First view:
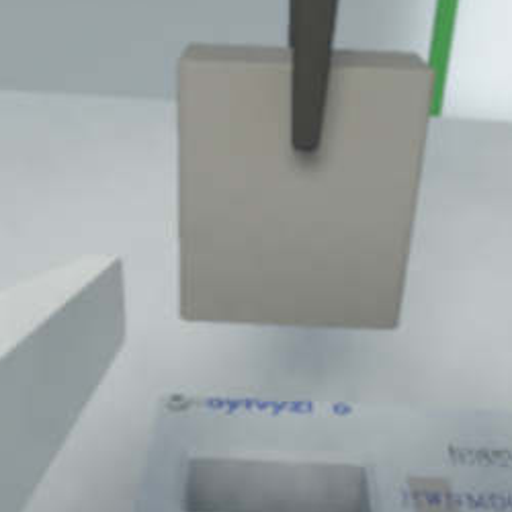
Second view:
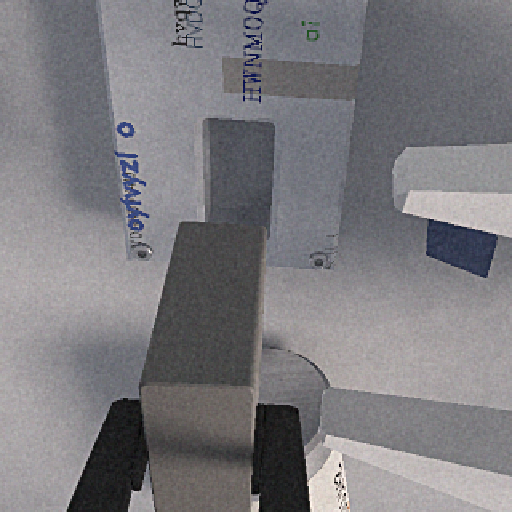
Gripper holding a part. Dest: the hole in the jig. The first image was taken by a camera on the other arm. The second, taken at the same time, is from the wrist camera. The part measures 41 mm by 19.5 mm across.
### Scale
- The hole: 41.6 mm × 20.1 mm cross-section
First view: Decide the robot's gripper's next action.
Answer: It's lined up and straight, so slide it straight in.
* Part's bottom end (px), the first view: [287, 303]
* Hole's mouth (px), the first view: [277, 481]
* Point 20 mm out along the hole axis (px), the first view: [282, 407]
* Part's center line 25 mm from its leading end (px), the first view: [296, 178]
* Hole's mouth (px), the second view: [237, 187]
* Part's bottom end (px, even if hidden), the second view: [223, 290]
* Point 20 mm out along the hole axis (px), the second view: [232, 228]
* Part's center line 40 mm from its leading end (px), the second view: [203, 431]
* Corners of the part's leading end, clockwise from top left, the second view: [180, 221], [265, 225], [260, 350], [187, 347]
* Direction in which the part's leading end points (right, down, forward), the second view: [-0.01, -0.61, 0.79]
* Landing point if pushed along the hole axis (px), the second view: [237, 187]
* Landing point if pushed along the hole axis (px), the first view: [275, 481]
